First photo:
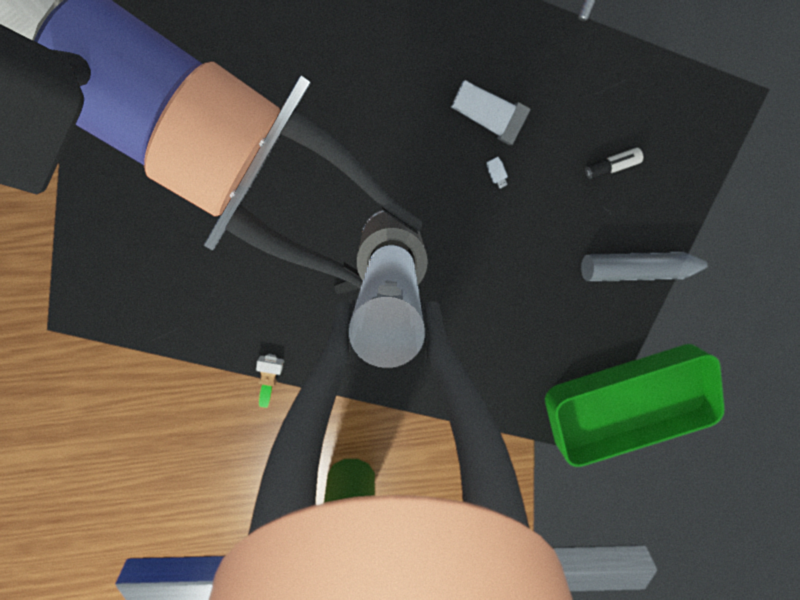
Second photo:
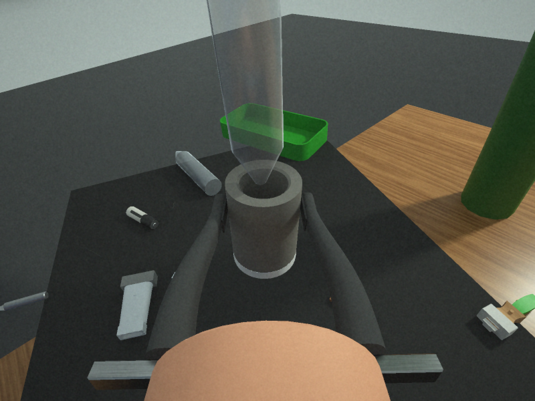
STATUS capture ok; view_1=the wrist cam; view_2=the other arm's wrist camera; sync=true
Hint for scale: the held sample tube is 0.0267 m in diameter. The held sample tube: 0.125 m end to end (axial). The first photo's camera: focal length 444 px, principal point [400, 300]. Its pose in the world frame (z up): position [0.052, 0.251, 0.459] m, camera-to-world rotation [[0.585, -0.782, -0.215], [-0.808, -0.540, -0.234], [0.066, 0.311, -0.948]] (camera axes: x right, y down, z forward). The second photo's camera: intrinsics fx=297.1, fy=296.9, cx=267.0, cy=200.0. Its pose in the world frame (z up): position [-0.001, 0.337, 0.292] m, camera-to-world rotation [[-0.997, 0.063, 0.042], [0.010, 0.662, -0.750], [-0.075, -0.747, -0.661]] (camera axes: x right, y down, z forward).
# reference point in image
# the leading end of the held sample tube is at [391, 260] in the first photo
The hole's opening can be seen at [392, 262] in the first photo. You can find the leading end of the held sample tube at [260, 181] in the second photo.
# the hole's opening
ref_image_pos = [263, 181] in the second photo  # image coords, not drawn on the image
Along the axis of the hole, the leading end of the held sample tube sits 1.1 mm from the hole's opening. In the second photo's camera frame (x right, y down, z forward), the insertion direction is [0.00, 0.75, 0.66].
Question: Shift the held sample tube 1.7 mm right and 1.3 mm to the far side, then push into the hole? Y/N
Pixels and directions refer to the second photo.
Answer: No. Swing the held sample tube's tail end 3° right and 4° to the far side, pivoting on its leading end. Then make that move, and guide it straight in.
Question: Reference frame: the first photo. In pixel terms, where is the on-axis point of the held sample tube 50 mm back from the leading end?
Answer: [390, 280]
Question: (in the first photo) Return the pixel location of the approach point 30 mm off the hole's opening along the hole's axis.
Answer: [392, 278]
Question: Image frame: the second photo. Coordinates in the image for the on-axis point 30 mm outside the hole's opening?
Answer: [262, 133]
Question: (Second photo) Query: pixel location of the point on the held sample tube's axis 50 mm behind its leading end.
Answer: [252, 96]
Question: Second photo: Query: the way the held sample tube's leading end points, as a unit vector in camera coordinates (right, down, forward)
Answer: [0.05, 0.70, 0.71]
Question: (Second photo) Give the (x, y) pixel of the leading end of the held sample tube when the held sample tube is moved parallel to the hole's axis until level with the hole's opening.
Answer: [260, 182]
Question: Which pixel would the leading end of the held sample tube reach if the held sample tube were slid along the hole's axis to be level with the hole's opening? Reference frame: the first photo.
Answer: [391, 259]
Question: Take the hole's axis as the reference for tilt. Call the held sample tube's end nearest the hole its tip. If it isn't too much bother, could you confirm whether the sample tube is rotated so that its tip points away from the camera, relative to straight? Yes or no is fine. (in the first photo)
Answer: Yes
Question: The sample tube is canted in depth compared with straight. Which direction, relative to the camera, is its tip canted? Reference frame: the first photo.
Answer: Away from the camera
